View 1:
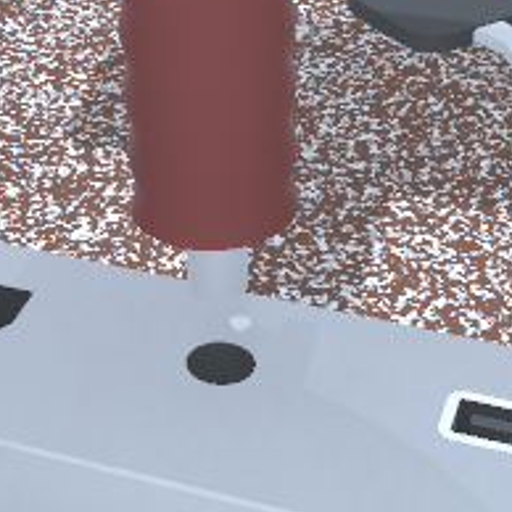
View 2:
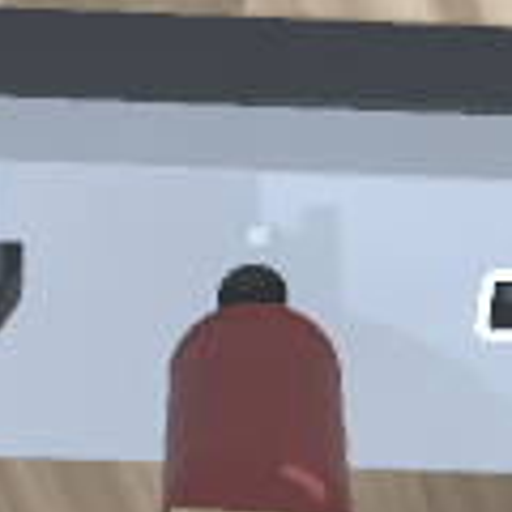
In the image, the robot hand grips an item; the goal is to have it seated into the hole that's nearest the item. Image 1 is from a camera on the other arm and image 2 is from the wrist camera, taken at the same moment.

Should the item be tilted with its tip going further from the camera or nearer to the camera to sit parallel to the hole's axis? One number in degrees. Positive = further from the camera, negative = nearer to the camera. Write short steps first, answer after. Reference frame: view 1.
Tip at x=218, y=285
20 mm back along its center line: x=209, y=82
If it were straight, that would be at x=224, y=83
The difference has a component of 1.5 px further from the camera
At about 6.06 px/mm, that's 1.5 / 6.06 = 0.2 mm
Its tail end leans asin(0.2 / 20) = 1° that way, so its tip points nearer to the camera
Answer: 1

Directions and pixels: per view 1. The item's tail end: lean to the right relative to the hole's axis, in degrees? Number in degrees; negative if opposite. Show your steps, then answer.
Tip at x=218, y=285
20 mm back along its center line: x=209, y=82
If it were straight, that would be at x=224, y=83
The difference has a component of 15.1 px to the left
At about 12.5 px/mm, that's 15.1 / 12.5 = 1.2 mm
Its tail end leans asin(1.2 / 20) = 3° that way, so its tip points to the right
Answer: -3

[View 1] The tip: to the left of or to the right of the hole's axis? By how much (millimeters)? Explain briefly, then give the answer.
Tip at x=218, y=285, hole at x=220, y=363
Gap along the axis ≈ 8.4 mm
Pushed straight in, it lands at x=215, y=361
Its miss has a component of 4.8 px to the left
Scale that way ≈ 11.2 px/mm
Offset = 4.8 / 11.2 = 0.4 mm
Answer: 0.4 mm left
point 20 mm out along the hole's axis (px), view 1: x=226, y=174
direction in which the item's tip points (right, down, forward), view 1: [0.10, 0.83, 0.55]
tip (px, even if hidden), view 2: x=253, y=337
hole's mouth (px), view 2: x=252, y=297
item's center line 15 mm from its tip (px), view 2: x=254, y=419
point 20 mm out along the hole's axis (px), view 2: x=269, y=400
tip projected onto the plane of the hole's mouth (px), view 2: x=247, y=296
